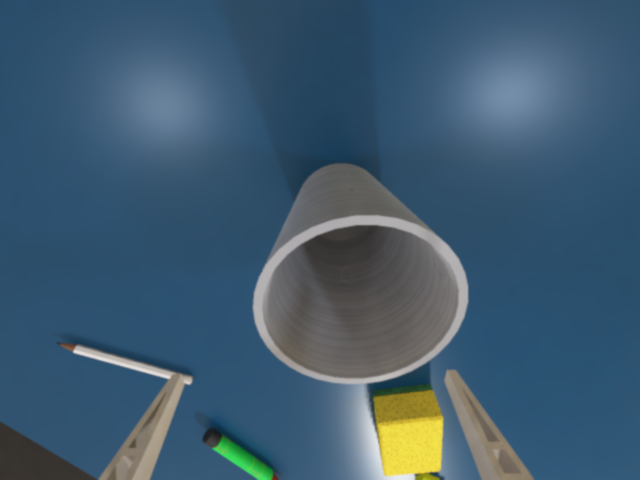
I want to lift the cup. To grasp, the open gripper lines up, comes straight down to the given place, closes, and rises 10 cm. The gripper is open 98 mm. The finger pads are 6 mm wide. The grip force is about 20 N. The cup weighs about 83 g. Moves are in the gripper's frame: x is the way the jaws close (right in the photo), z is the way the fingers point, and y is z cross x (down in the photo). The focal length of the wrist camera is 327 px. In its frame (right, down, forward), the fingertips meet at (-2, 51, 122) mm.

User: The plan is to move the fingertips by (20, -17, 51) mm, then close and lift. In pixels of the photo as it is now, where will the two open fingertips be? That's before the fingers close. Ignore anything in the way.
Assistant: (255, 264) and (456, 262)

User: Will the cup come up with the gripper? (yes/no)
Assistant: yes

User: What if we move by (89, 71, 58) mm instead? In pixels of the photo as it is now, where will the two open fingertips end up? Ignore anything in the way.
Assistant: (377, 375) and (531, 373)

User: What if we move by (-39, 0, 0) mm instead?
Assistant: (76, 380) and (341, 376)

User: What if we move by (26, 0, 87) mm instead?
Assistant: (275, 256) and (436, 255)

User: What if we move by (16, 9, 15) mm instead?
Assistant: (238, 364) and (467, 361)
